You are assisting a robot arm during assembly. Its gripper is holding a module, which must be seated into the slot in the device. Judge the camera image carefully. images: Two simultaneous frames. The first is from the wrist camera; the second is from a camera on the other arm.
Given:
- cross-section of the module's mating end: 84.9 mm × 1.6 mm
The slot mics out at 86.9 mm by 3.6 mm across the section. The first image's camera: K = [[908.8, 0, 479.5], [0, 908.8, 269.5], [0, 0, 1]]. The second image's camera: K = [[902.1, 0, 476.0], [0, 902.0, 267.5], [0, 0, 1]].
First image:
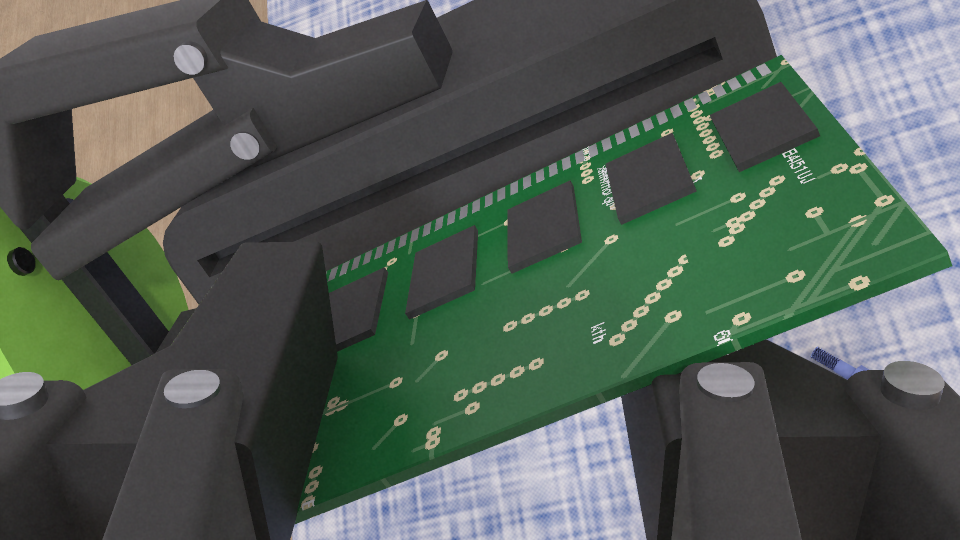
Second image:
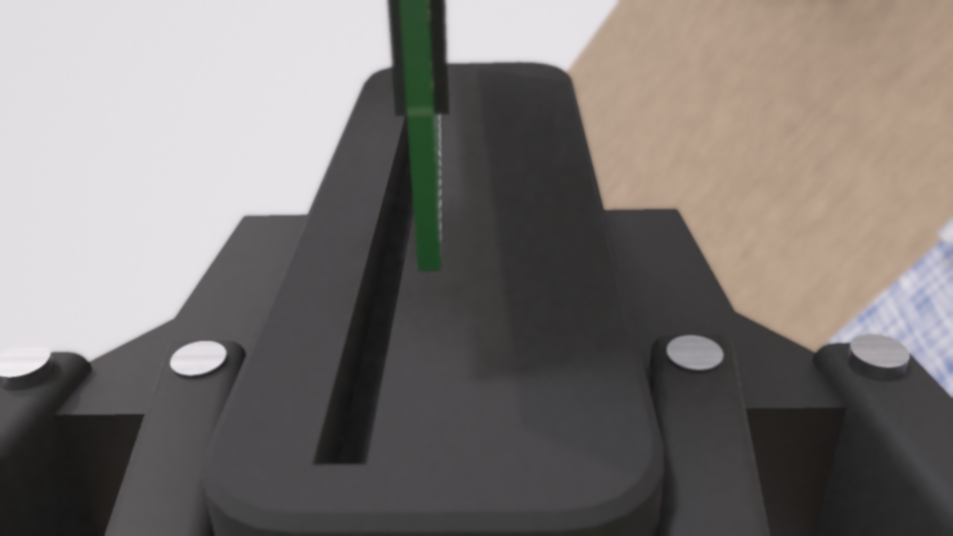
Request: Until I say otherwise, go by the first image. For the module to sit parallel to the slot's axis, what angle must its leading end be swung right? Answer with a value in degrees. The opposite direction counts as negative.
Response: 0.0
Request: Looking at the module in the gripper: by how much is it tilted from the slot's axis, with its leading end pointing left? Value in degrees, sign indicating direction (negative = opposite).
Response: 0.0
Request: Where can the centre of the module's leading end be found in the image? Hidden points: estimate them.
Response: (494, 196)
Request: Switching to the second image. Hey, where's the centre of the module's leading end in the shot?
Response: (433, 84)
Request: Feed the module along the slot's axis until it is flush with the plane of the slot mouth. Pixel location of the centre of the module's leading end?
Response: (437, 166)
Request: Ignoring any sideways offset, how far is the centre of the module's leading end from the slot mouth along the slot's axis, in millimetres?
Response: 9.6 mm
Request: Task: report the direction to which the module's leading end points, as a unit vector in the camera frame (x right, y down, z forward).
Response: [0.03, 0.88, 0.48]
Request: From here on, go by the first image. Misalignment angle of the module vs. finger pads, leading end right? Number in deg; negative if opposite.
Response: 0.0
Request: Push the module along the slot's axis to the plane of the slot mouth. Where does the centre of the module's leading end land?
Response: (495, 168)
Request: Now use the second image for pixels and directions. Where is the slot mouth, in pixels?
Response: (400, 193)
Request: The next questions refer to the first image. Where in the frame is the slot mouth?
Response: (441, 166)
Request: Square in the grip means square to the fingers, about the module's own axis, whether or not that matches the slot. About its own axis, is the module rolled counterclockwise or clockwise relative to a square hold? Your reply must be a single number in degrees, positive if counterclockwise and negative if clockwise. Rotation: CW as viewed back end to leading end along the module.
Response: +26.5
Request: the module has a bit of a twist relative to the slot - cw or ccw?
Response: ccw
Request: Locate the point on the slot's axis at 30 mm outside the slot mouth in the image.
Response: (427, 267)
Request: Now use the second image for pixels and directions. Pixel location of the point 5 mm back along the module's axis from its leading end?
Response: (431, 39)
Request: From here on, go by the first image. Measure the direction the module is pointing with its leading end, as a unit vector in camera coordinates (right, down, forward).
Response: [0.02, -0.51, 0.86]
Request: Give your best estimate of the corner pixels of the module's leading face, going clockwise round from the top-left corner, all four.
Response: (259, 302), (766, 61), (770, 71), (265, 310)
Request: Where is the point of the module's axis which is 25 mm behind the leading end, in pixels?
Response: (492, 289)
